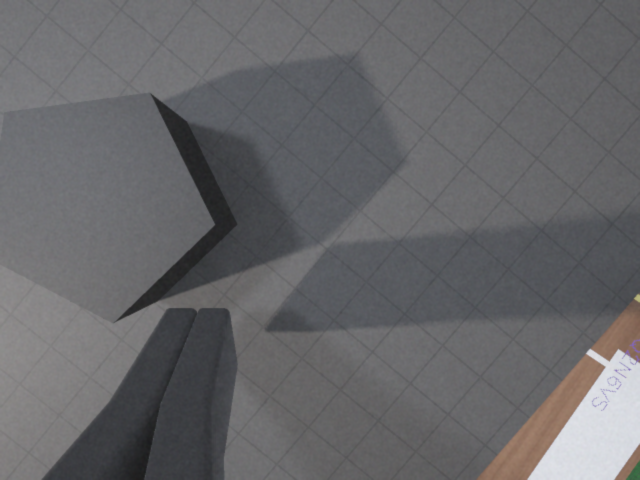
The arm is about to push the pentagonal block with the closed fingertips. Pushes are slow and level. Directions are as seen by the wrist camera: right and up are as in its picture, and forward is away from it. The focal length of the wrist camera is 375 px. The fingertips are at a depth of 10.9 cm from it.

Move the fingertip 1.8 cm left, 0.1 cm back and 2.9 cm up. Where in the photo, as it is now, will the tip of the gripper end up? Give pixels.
(138, 240)

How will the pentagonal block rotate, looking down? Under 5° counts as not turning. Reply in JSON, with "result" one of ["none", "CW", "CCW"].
{"result": "none"}
